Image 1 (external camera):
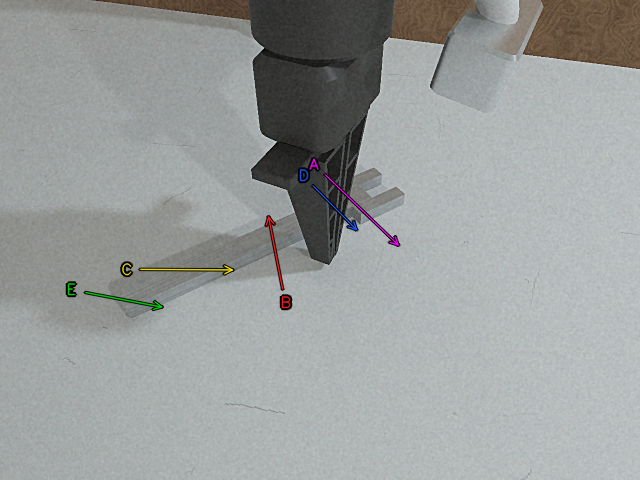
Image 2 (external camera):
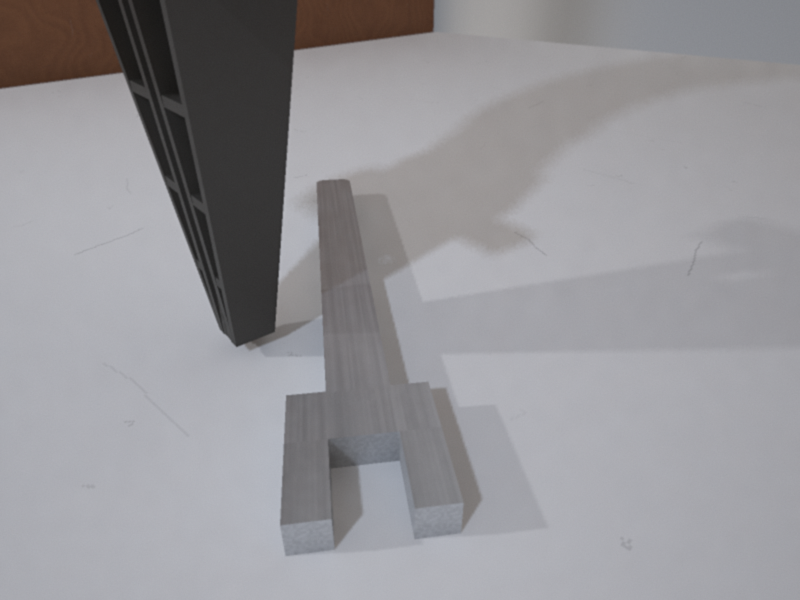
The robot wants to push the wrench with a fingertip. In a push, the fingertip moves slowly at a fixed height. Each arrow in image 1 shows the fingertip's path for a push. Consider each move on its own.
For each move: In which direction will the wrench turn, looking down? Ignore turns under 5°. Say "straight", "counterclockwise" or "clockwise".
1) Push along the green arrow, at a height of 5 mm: counterclockwise
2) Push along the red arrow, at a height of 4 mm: clockwise
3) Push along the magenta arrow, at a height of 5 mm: clockwise
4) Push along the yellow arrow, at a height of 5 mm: counterclockwise
